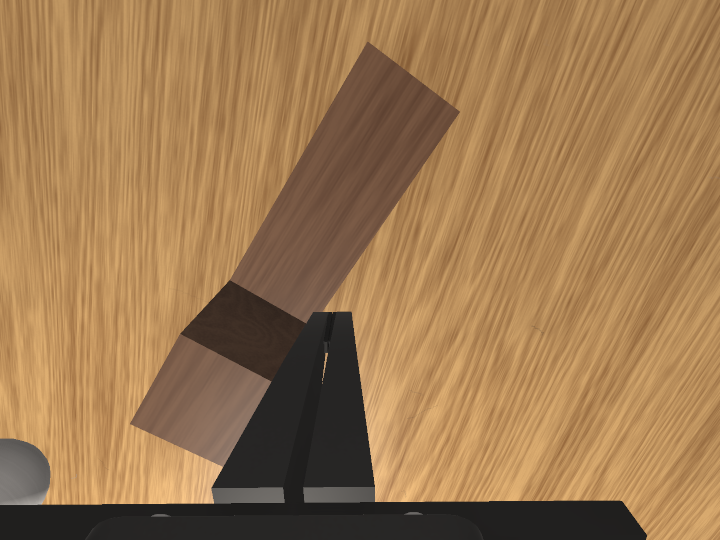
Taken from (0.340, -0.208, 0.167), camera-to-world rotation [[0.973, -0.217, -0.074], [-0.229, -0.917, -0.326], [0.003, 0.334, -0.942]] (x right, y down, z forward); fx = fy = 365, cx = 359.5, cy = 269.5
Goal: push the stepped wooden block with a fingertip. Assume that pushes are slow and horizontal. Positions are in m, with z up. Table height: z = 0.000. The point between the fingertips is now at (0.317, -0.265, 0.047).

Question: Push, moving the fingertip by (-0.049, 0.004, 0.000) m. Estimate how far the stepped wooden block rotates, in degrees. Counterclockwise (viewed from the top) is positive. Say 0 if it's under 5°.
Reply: 0

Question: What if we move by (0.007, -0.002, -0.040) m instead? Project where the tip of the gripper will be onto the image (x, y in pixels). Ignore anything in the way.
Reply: (354, 278)

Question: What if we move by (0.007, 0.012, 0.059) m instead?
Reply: (331, 388)
